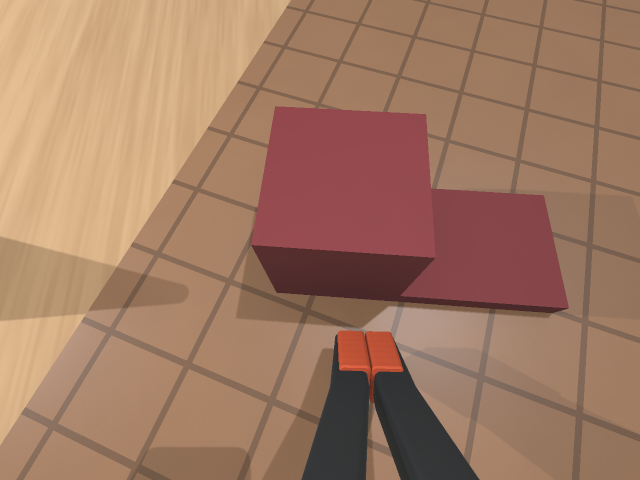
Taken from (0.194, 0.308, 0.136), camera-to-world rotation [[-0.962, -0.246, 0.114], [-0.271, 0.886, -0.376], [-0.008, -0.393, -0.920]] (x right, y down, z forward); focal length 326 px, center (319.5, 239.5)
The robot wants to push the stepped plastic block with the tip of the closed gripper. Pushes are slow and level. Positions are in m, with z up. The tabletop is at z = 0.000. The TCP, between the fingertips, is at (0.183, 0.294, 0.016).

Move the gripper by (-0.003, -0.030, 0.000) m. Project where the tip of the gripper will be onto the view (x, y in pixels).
(387, 270)

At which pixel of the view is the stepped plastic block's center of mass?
(369, 221)

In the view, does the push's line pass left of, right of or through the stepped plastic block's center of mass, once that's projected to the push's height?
Right of it

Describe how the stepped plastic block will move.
It slides, and turns counterclockwise by about 5° (seen from above).

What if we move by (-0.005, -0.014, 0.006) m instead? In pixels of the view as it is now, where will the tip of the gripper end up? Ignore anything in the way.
(387, 309)

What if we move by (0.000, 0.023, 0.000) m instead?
(347, 418)

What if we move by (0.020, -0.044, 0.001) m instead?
(340, 223)
